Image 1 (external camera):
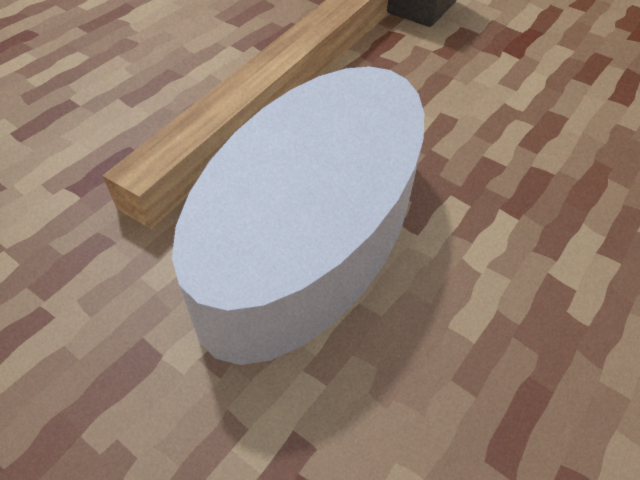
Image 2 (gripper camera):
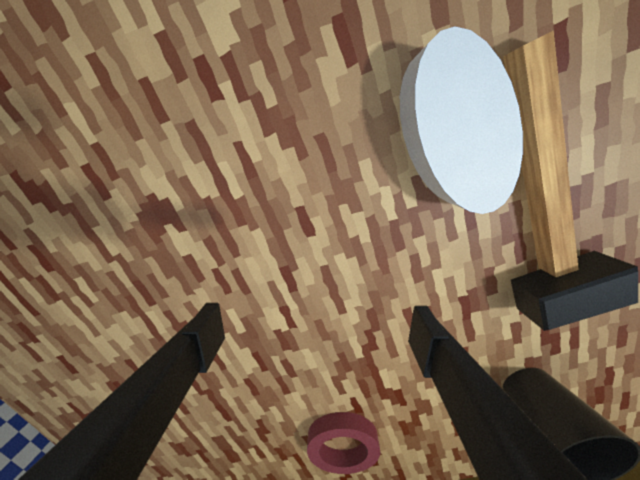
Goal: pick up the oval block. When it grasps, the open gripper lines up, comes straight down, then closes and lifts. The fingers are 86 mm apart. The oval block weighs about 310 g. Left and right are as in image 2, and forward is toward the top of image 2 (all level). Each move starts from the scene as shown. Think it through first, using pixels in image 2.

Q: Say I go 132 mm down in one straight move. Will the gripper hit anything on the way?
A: Path of the gripper's tip: [315, 322] to [321, 231]
Height above the table: 162 mm to 30 mm
Nothing is in the way.
Answer: No.

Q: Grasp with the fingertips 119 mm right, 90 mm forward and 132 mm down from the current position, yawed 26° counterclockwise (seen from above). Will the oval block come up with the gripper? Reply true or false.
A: Open fingertips: [414, 155] and [517, 105]
Their height above the table: 30 mm
Way in: clear.
The fingers overlap it by 11 mm from their tips.
Width at the pads: 73 mm
Once gripped, the pads press on it head-on.
Weight: about 310 g
Center of mass: [456, 133], 2 mm horizontally from the middle of where it's gripped
The pads can hold that.
Answer: true

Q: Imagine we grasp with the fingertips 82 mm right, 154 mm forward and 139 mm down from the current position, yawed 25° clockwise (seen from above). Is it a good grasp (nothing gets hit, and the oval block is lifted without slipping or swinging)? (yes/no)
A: Open fingertips: [379, 11] and [473, 67]
Their height above the table: 23 mm
Way in: a finger hits the oval block at [497, 57].
Answer: no
